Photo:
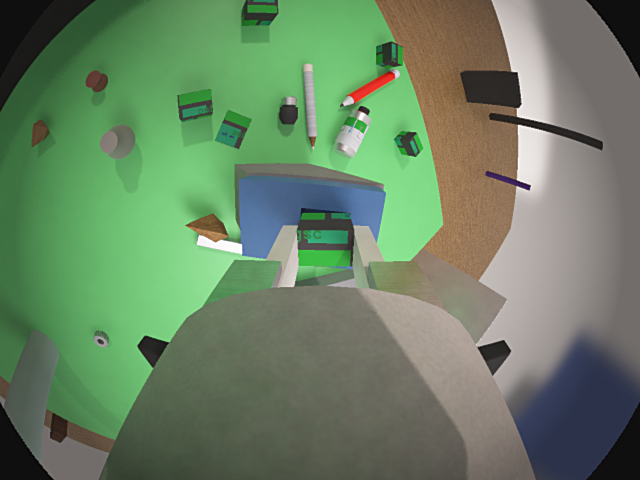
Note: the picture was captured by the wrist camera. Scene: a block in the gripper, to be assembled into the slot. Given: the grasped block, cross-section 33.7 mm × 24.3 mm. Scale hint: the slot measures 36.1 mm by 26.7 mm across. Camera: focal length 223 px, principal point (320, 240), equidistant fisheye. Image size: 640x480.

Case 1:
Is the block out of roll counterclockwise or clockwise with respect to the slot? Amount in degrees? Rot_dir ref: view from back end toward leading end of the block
Counterclockwise, 5.5°
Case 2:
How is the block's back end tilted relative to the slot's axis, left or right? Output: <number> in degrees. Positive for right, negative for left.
2.8
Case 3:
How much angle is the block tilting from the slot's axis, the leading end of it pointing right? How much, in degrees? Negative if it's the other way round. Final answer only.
-2.8
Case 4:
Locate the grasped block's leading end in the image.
(325, 228)
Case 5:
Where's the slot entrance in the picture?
(323, 227)
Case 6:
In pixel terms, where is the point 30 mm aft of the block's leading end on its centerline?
(325, 246)
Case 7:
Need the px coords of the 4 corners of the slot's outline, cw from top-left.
(300, 207), (350, 213), (345, 246), (299, 241)
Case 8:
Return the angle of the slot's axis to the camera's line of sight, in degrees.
20.8°
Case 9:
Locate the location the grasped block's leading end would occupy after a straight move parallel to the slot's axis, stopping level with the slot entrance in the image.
(326, 228)
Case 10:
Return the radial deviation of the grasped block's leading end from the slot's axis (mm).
1.6 mm
